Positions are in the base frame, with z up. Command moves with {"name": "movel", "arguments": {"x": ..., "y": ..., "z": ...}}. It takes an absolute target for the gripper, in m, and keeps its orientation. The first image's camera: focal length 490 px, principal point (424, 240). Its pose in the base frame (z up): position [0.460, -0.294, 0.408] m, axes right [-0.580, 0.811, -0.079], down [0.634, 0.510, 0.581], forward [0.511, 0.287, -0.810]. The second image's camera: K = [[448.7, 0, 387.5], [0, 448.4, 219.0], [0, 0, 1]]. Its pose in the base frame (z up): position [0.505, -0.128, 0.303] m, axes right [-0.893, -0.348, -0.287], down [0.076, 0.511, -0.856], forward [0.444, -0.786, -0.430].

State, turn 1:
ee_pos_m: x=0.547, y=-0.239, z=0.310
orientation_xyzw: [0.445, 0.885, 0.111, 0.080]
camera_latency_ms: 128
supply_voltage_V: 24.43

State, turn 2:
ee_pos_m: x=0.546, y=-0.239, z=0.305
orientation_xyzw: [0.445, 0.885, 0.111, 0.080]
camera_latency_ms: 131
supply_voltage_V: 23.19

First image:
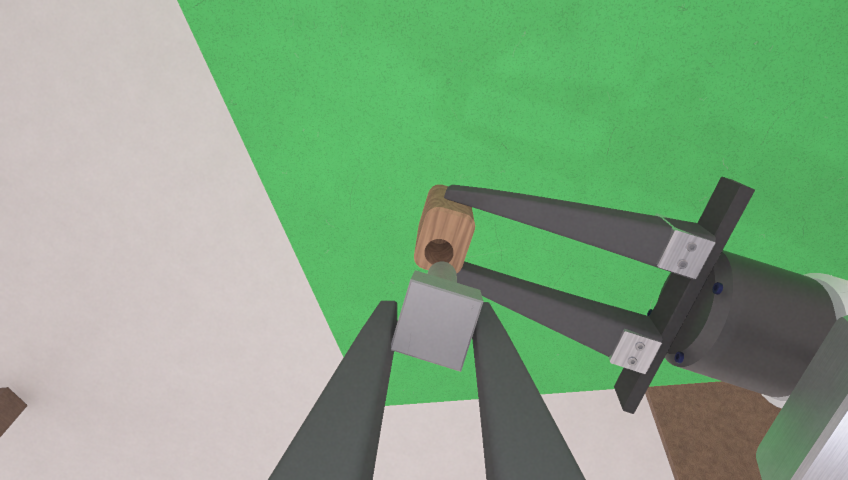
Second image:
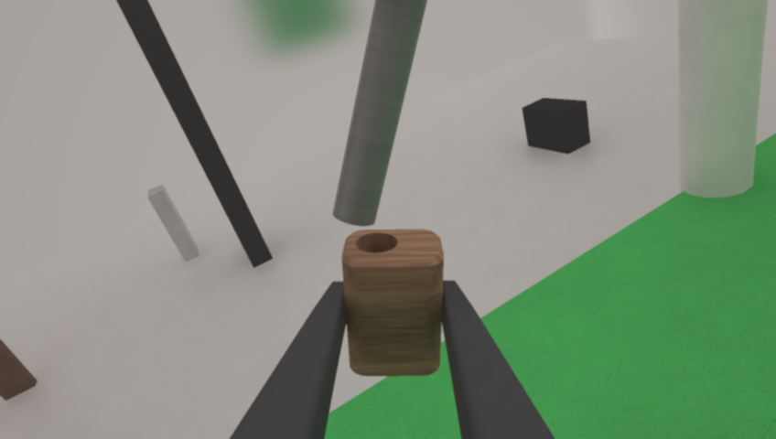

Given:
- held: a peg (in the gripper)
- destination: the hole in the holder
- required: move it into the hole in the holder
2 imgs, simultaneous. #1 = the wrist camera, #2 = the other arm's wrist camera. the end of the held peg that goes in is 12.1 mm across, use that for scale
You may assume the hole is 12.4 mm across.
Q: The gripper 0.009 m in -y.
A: {"name": "movel", "arguments": {"x": 0.546, "y": -0.248, "z": 0.305}}
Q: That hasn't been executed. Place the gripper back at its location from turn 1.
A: {"name": "movel", "arguments": {"x": 0.547, "y": -0.239, "z": 0.310}}
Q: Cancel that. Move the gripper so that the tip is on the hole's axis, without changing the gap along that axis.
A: {"name": "movel", "arguments": {"x": 0.542, "y": -0.244, "z": 0.303}}
